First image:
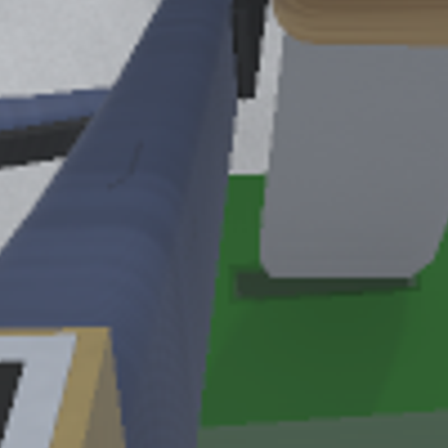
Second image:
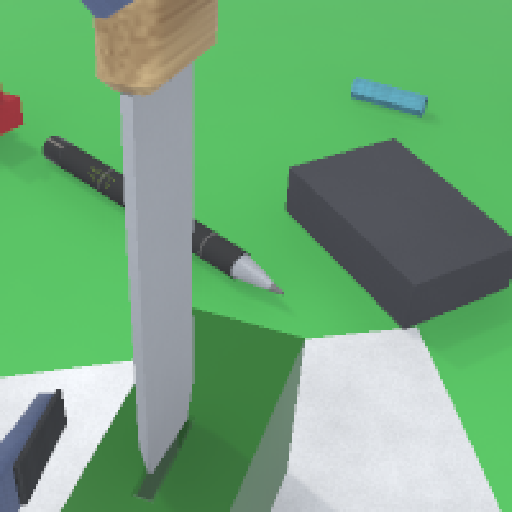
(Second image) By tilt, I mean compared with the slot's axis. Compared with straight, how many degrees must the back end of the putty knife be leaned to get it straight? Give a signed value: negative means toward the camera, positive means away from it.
-5°

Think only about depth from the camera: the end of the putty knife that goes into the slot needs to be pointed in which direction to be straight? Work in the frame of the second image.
Away from the camera

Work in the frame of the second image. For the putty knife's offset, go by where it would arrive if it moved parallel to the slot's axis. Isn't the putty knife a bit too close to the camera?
No

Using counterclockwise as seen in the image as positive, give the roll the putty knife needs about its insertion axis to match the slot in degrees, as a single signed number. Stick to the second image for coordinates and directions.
3

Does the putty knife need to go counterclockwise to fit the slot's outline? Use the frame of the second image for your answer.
Yes

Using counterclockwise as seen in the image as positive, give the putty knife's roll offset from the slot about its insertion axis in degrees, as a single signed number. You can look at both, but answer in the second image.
-3
